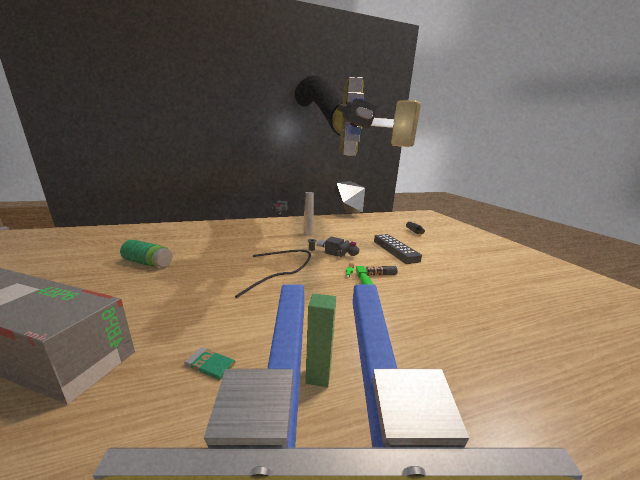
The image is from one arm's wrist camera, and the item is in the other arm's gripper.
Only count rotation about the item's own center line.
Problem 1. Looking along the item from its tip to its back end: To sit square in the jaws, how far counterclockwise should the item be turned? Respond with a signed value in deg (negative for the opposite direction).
16
